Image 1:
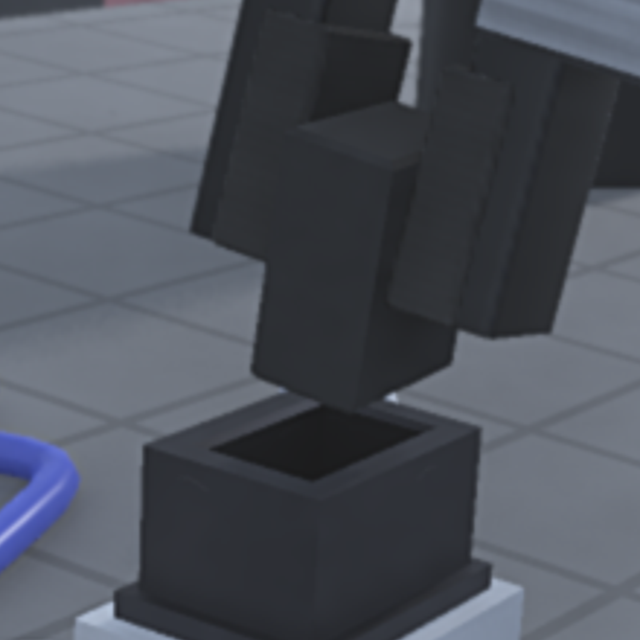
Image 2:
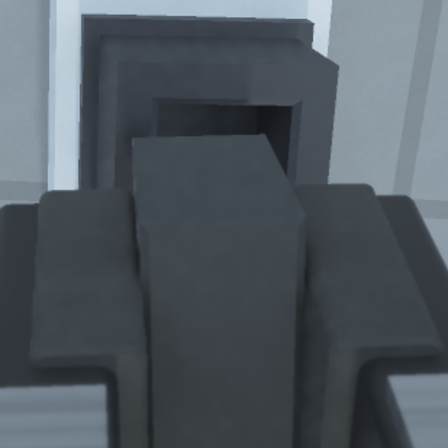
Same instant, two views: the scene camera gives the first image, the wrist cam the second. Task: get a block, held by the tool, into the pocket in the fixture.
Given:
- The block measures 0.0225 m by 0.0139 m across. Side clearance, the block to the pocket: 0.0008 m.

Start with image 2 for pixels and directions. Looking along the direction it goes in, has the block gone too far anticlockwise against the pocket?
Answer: Yes
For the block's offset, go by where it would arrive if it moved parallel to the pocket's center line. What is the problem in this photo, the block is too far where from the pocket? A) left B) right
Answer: A
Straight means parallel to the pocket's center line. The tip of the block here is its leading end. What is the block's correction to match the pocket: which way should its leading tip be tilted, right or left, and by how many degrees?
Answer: Left, 6.3 degrees
